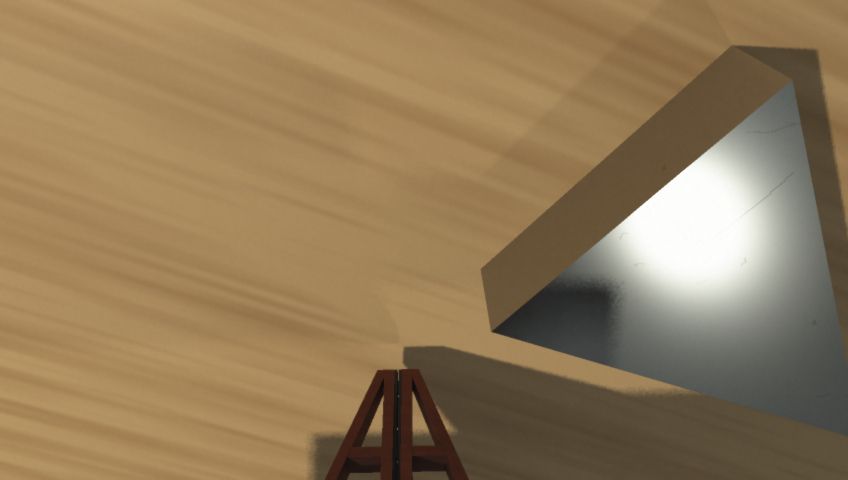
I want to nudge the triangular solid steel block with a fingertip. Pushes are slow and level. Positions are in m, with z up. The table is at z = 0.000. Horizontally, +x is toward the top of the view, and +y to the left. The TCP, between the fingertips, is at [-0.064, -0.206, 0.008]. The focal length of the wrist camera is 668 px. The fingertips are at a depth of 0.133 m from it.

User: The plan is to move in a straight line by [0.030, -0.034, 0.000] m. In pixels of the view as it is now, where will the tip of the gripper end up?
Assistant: [585, 245]

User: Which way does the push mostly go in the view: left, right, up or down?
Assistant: right

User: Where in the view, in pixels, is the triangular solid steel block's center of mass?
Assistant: [694, 270]

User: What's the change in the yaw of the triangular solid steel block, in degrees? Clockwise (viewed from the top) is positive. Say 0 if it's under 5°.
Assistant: 24
